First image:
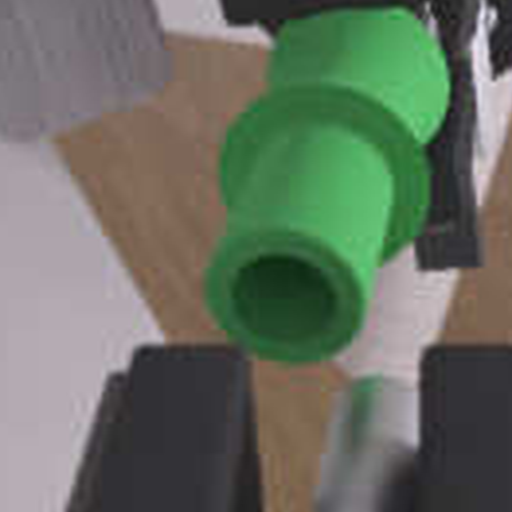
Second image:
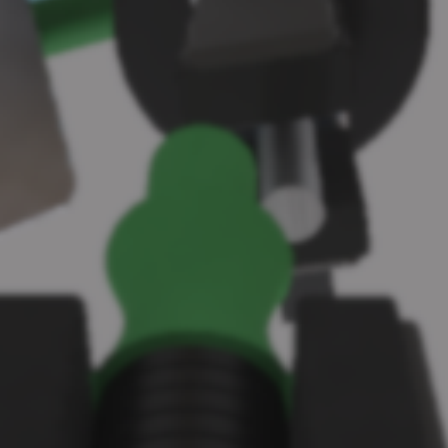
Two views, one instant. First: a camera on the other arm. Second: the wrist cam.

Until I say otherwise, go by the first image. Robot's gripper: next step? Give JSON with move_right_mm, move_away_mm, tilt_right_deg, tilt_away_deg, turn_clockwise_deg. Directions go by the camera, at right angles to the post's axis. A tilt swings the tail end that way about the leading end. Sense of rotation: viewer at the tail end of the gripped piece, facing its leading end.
{"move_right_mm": 10.6, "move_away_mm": 8.6, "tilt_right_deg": 0, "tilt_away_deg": 0, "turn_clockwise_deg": 0}
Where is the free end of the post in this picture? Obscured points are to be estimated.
[382, 412]
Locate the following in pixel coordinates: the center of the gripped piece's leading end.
[283, 300]
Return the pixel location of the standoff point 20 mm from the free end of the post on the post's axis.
[403, 290]
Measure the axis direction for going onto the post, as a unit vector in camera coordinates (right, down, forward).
[-0.11, 0.62, -0.78]
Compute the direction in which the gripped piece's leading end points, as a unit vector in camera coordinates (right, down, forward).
[-0.12, 0.61, -0.78]
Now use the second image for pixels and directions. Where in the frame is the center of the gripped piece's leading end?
[202, 174]
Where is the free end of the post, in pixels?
[291, 214]
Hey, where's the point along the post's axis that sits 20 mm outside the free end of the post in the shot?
[298, 303]
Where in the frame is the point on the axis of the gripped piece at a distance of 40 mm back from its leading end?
[194, 378]
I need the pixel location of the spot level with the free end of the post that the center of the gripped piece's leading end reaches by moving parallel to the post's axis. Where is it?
[202, 170]
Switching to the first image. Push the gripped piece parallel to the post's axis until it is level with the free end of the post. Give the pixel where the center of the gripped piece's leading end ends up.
[281, 307]
